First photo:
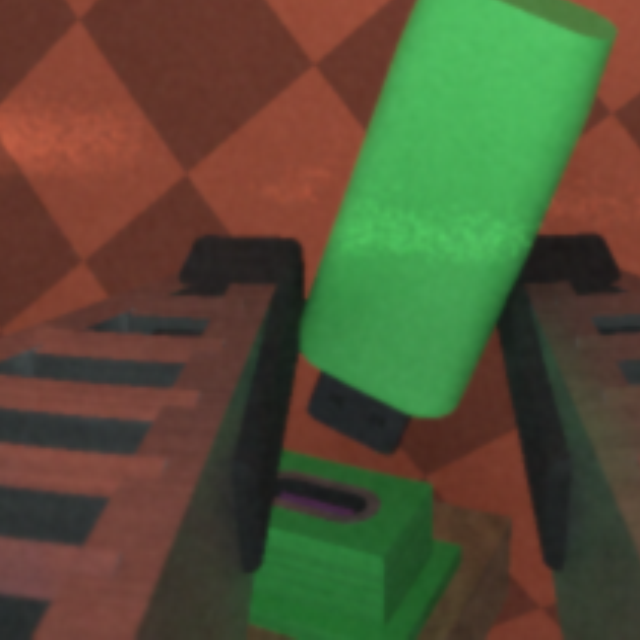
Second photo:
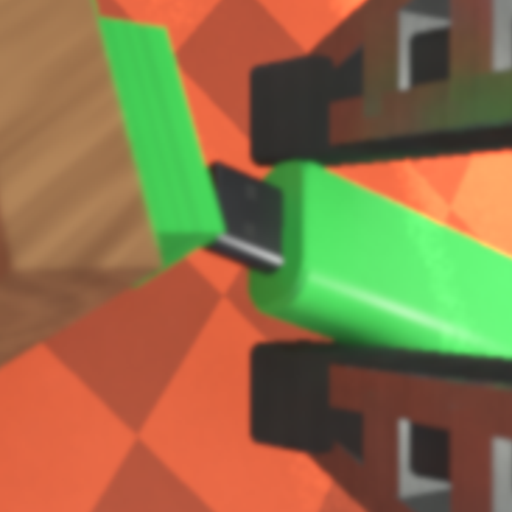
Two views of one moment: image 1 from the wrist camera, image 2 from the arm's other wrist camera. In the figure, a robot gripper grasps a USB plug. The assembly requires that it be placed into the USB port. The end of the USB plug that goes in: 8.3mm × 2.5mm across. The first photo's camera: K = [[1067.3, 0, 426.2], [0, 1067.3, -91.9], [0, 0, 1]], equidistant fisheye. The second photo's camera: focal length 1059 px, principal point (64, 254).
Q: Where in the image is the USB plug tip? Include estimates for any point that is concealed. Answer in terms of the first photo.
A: (350, 430)

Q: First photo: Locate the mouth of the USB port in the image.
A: (315, 496)

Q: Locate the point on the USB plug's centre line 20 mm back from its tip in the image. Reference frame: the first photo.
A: (430, 238)

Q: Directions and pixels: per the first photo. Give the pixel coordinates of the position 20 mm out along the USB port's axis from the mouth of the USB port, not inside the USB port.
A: (306, 289)

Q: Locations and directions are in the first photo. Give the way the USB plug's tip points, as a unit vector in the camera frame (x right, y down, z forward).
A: [-0.32, 0.92, 0.21]

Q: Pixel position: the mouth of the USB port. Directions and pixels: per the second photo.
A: (150, 160)

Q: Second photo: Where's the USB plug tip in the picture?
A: (208, 203)

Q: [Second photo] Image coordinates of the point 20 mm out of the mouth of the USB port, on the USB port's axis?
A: (328, 171)

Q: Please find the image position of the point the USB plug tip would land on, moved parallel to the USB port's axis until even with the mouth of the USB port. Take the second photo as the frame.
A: (144, 201)

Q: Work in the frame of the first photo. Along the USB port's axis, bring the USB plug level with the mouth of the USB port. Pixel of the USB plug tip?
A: (353, 492)

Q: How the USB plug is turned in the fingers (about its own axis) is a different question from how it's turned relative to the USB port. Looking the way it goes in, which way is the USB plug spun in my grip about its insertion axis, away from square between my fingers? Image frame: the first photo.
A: Clockwise

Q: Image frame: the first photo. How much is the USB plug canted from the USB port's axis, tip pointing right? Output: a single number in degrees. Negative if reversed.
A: -17.9

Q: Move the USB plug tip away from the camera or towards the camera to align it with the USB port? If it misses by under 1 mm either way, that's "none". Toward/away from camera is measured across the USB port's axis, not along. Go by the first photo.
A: none

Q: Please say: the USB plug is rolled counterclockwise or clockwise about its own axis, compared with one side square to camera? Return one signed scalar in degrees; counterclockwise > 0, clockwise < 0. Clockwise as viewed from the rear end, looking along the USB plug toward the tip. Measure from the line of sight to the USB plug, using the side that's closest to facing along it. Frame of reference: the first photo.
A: -8.9

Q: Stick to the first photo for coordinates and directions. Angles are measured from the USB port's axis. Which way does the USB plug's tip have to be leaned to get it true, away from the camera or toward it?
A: Toward

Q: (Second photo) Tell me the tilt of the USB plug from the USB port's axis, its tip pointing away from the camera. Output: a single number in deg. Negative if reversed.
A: +10.4
